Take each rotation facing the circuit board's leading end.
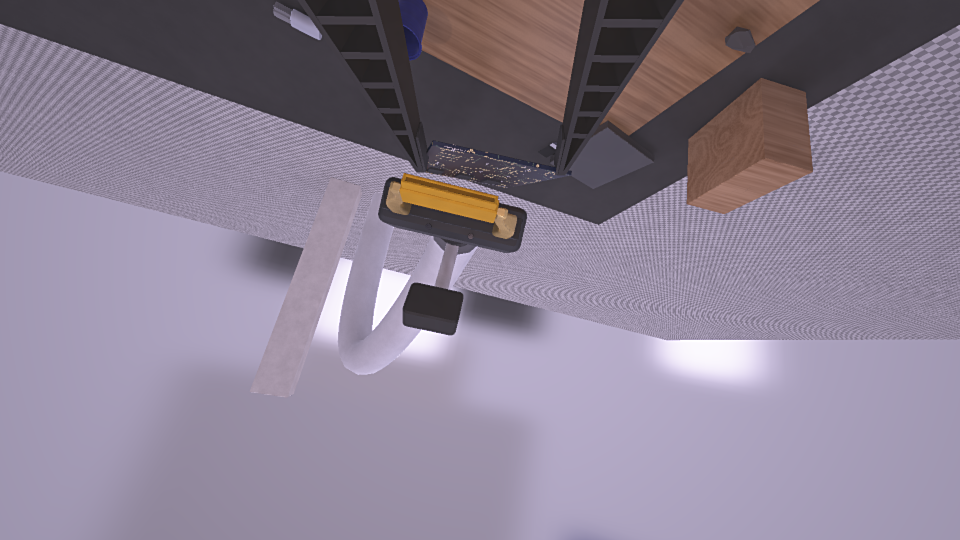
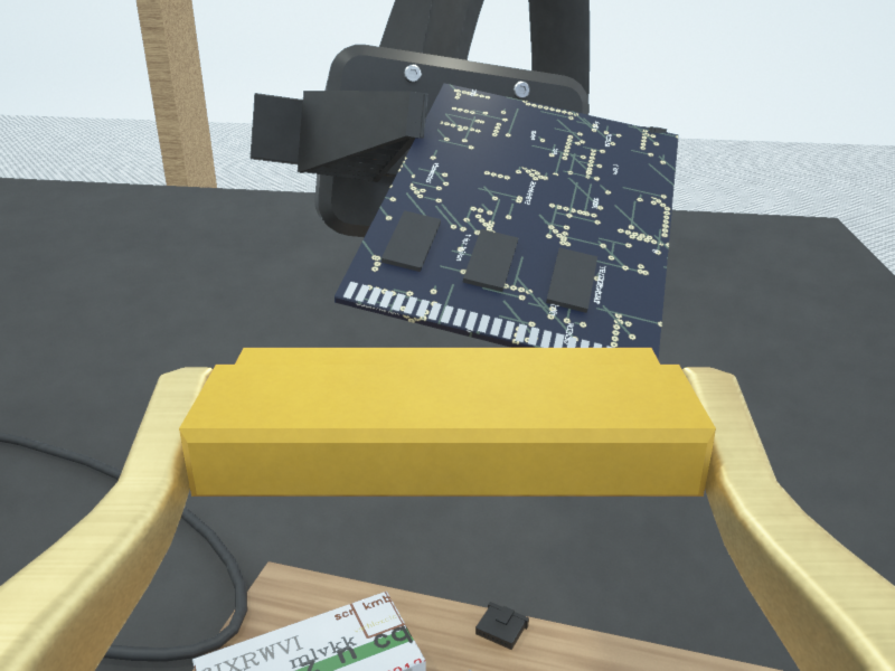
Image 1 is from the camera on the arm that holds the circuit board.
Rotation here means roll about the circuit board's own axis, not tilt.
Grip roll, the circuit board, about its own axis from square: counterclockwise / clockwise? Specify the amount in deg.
7 deg counterclockwise
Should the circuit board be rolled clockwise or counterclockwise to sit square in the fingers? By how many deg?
7 deg clockwise
